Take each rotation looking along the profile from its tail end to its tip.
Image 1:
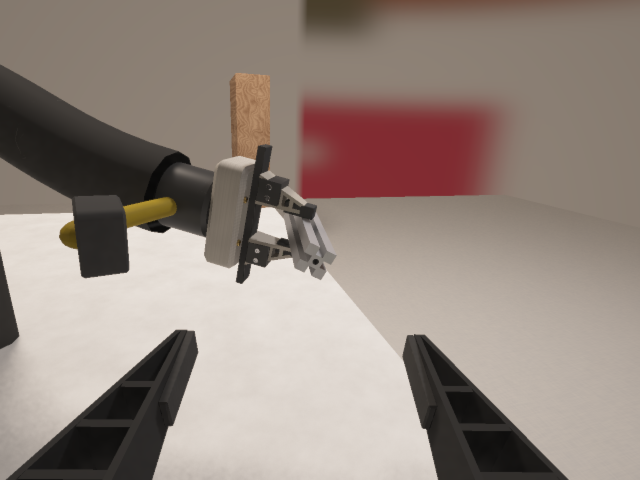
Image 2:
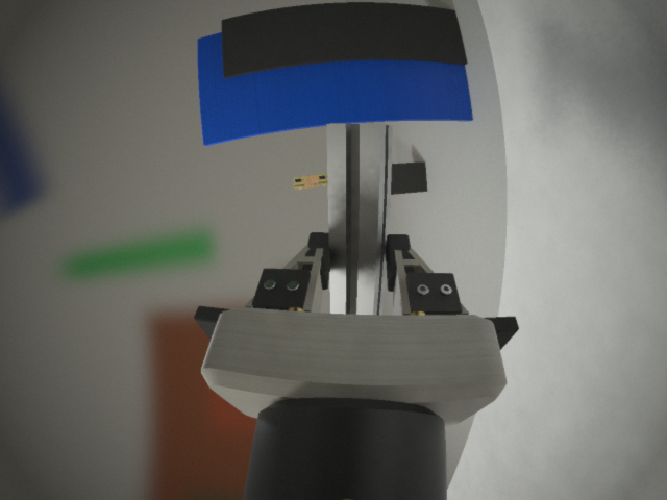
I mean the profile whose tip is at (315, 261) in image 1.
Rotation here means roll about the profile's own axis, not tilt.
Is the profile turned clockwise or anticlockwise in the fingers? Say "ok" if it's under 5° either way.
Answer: Anticlockwise
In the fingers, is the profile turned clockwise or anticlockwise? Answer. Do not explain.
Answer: Anticlockwise
